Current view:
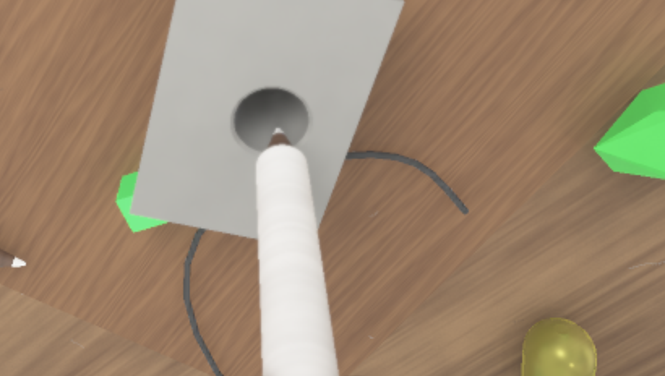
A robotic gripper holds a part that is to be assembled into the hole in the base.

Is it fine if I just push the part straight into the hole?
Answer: Yes. It's lined up and straight, so push it straight in.
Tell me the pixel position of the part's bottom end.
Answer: [278, 129]
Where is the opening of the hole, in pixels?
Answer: [271, 123]
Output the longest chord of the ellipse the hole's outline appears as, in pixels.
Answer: 75 px
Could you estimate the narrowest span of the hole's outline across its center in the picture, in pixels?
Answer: 65 px
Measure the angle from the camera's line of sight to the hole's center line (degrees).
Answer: 30°
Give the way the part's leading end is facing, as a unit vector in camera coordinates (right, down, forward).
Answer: [-0.01, -0.47, 0.88]
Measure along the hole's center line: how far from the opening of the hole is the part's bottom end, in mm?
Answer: 0.1 mm
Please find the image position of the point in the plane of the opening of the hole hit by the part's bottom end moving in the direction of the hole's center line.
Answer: [278, 129]
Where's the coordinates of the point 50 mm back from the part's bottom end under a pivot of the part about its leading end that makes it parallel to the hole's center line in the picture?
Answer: [289, 257]
